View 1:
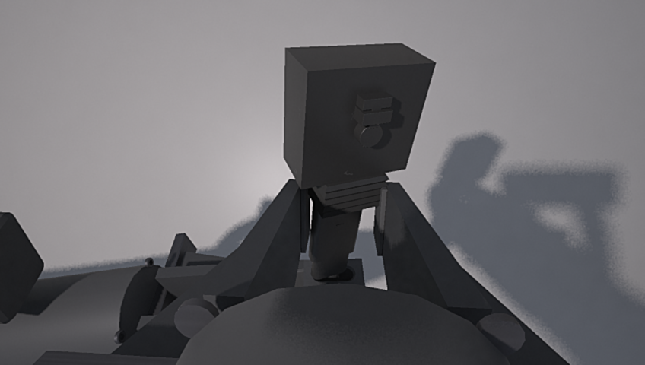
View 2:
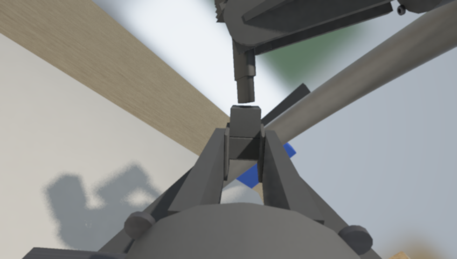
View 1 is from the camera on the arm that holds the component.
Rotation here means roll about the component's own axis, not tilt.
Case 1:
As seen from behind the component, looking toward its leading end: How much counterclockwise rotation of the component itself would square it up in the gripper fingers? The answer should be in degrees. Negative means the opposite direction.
-26
